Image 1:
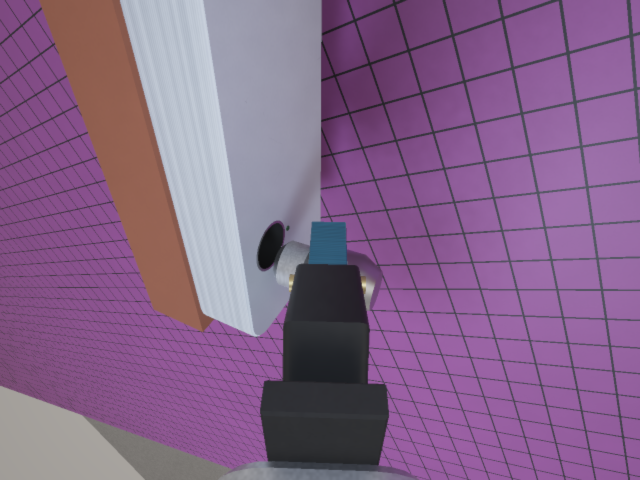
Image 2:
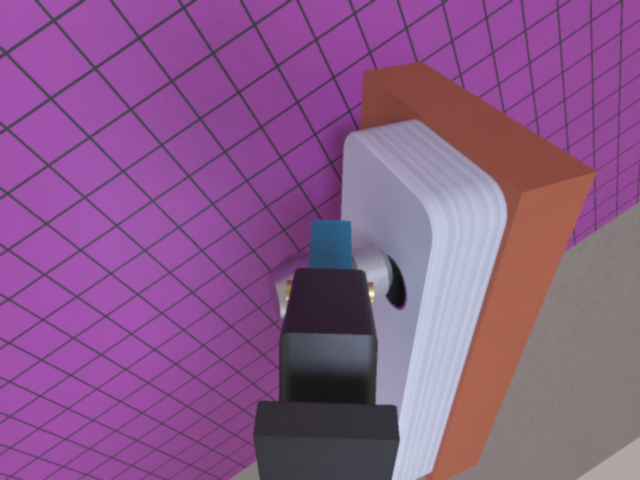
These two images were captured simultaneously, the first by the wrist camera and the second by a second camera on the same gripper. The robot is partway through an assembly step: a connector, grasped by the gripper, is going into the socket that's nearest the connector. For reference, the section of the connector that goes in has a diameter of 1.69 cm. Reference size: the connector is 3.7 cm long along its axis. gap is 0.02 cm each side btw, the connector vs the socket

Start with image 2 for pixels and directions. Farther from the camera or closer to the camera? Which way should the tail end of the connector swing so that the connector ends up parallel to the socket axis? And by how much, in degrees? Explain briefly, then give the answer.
If it were straight, the connector would be seen about 66° from end-on
It's seen about 68° from end-on
Its tail end leans 68 - 66 = 2° farther from the camera, so its leading end points closer to the camera
=> closer, 2°
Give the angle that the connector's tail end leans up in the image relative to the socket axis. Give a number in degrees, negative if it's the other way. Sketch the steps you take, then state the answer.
Leading end at (384, 268)
30 mm back along its center line: (295, 290)
If it were straight, that would be at (297, 294)
The difference has a component of 5.1 px up in the image
At about 3.29 px/mm, that's 5.1 / 3.29 = 1.6 mm
Its tail end leans asin(1.6 / 30) = 3° that way, so its leading end points down in the image
=> 3
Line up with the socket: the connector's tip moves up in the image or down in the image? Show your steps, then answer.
Leading end at (384, 268), socket at (391, 282)
Gap along the axis ≈ 3.0 mm
Pushed straight in, it lands at (392, 265)
Its miss has a component of 15.7 px up in the image
Scale that way ≈ 3.07 px/mm
Offset = 15.7 / 3.07 = 5.1 mm
=> down
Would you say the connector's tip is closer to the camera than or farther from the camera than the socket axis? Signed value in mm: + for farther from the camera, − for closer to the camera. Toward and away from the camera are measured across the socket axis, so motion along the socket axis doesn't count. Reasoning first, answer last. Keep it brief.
Image 2: leading end at (384, 268), socket at (391, 282)
Image 1: leading end at (280, 260), socket at (271, 246)
Let g be the gap along the axis, d the offset away from image 2's camera, and s the offset downward in image 2
s ≈ -5.1 mm
In image 2 it looks 0.9 mm out along the axis: 0.91 g + 0.41 d + 0.01 s = 0.9
In image 1 it looks 3.9 mm across the axis (down is positive): -1.0 d + 0.1 s = 3.9
Solving: g = 3.0 mm, d = -4.4 mm
=> -4.4
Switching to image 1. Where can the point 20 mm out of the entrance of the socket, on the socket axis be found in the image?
(321, 263)
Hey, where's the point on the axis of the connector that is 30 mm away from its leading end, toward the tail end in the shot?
(357, 284)
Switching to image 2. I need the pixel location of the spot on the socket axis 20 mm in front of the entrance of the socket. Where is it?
(336, 299)
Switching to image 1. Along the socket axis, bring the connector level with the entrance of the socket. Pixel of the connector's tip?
(273, 258)
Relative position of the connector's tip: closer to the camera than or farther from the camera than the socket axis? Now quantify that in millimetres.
farther, 5.6 mm
